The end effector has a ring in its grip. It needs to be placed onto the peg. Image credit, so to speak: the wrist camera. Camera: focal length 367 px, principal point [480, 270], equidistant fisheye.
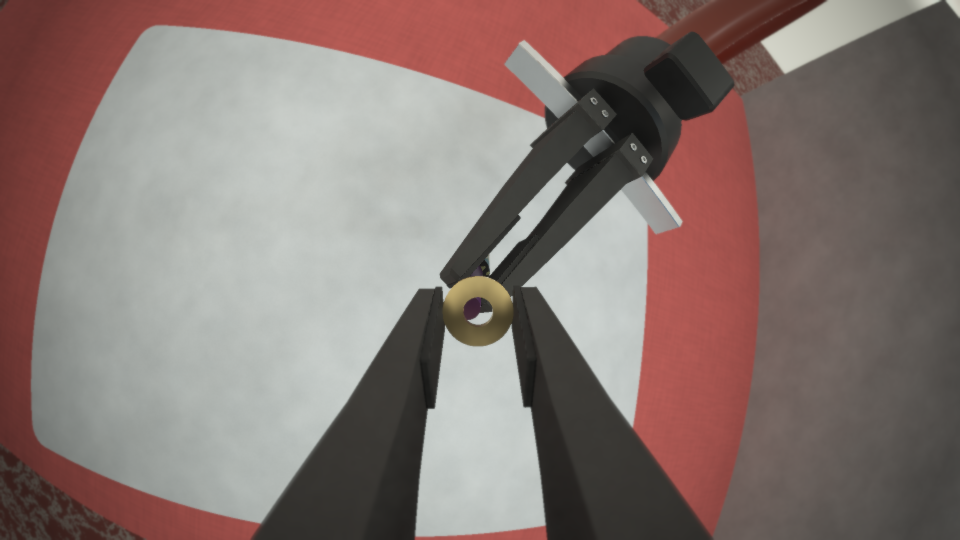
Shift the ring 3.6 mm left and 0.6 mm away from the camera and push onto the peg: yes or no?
No. Swing the ring's tail end 12° away from the camera, pivoting on its leading end. Then make that move, and push it straight on.
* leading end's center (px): [478, 310]
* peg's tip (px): [467, 307]
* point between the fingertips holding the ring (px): [478, 307]
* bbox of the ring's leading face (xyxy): [444, 276, 512, 343]
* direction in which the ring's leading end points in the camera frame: [0.00, -0.04, 1.00]
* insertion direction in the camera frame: [0.02, -0.25, 0.97]
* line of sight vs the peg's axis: 20°
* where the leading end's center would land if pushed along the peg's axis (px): [478, 307]
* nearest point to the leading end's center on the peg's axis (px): [466, 310]
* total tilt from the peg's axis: 12°
